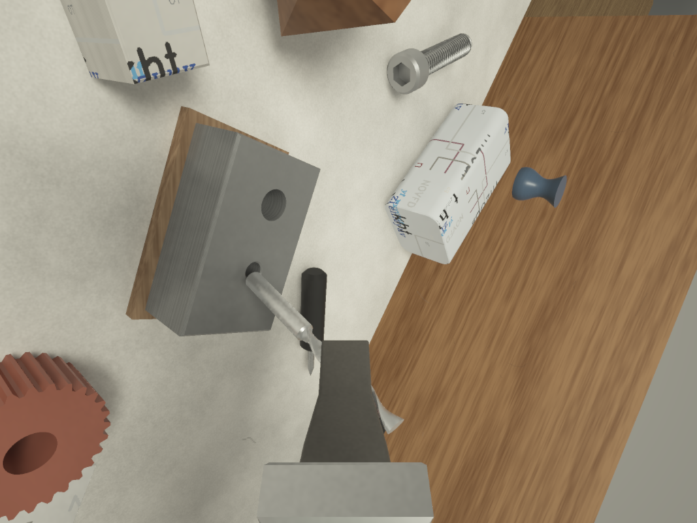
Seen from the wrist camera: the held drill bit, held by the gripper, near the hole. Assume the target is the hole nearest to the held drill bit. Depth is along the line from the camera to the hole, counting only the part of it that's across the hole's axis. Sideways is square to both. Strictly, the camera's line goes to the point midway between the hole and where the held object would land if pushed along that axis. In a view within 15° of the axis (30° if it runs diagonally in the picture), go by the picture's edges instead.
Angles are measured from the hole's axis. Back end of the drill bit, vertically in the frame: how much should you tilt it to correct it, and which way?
13°, up

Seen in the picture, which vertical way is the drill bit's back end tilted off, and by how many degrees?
Down, 13°

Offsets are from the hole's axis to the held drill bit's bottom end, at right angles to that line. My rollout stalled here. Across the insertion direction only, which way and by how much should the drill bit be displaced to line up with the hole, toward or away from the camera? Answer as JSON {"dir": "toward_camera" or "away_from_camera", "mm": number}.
{"dir": "away_from_camera", "mm": 1.7}

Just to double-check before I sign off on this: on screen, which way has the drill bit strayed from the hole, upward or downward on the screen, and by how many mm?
Downward, 2.2 mm
